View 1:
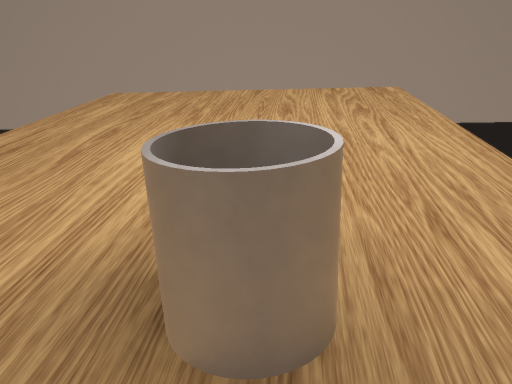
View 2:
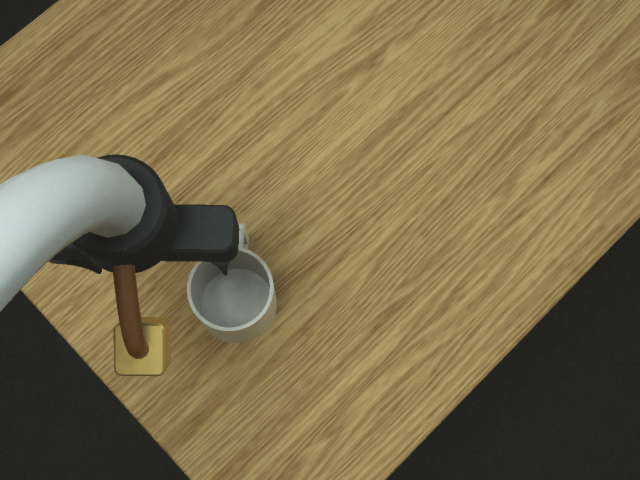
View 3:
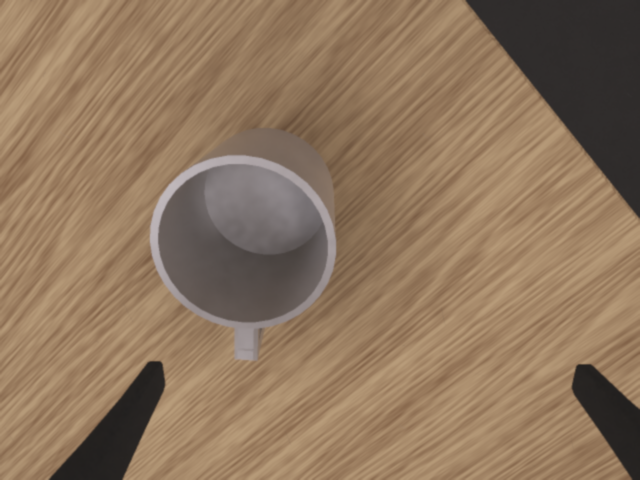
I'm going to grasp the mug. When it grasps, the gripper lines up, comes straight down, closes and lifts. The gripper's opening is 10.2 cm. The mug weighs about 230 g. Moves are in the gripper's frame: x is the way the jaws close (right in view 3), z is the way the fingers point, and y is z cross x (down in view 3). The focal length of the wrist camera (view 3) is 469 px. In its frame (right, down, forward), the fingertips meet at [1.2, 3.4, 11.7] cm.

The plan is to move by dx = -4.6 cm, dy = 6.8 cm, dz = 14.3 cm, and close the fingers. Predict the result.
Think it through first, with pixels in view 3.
Open fingertips: [179, 319] and [353, 320]
Their height above the table: 4.0 cm
Way in: clear.
The fingers overlap it by 3.6 cm from their tips.
Width at the pads: 1.1 cm
Once gripped, the pads press on it head-on.
Weight: about 230 g
Center of mass: [258, 224], 5.8 cm horizontally from the middle of where it's gripped
The pads can hold that.
Answer: It's held firmly, and lifts cleanly.
